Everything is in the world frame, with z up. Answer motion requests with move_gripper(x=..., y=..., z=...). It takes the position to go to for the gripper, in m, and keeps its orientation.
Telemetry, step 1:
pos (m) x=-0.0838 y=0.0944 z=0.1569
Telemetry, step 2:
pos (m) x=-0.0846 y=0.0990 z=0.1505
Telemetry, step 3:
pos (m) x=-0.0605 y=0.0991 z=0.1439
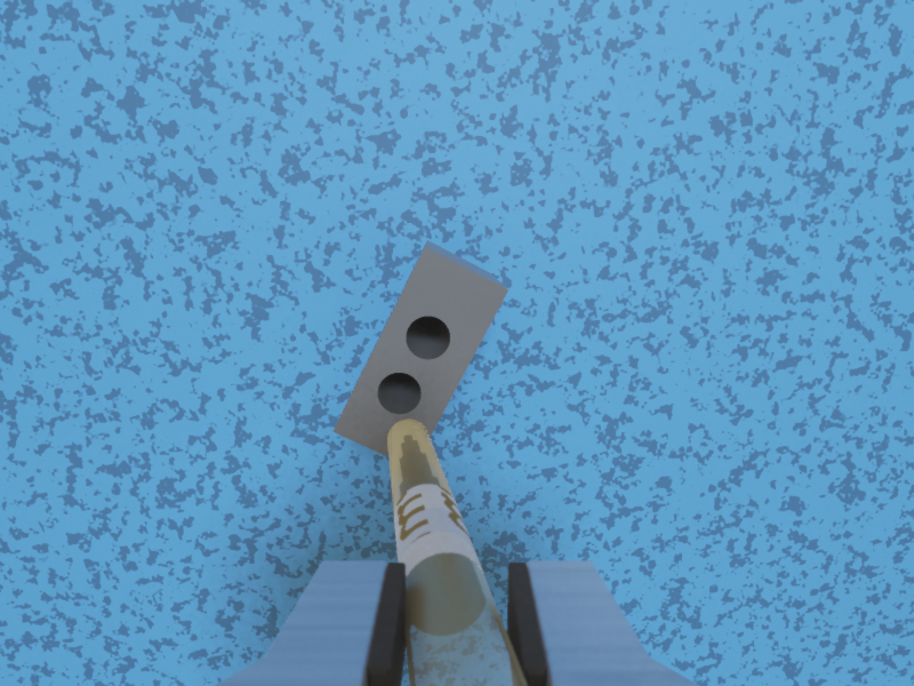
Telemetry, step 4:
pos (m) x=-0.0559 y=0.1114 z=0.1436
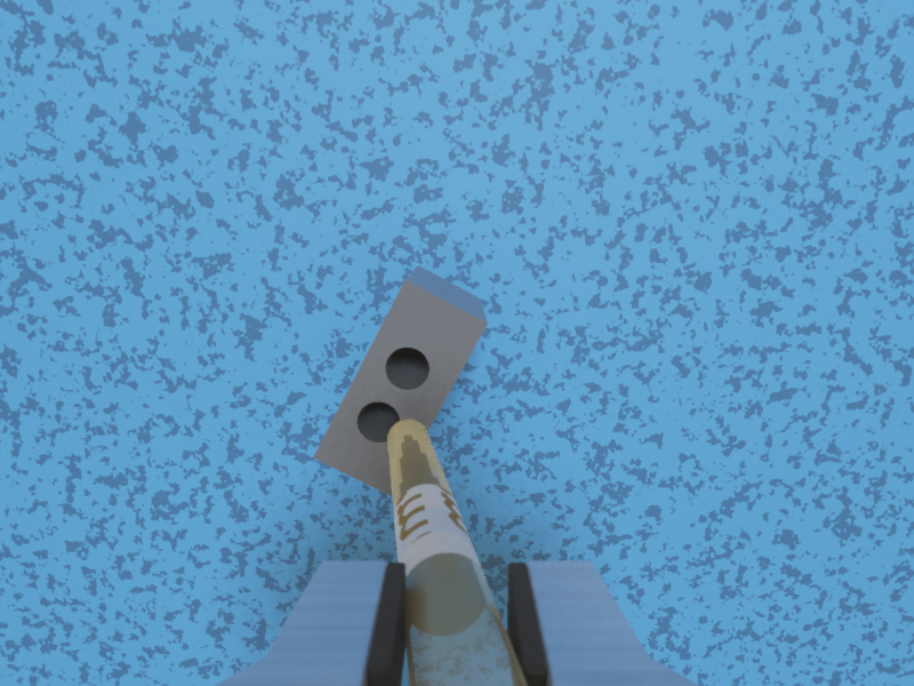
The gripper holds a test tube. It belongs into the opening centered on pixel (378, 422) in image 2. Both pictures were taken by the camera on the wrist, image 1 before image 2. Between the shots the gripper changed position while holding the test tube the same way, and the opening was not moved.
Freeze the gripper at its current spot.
move_gripper(x=-0.0559, y=0.1114, z=0.1436)
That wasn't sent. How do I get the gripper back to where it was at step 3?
move_gripper(x=-0.0605, y=0.0991, z=0.1439)
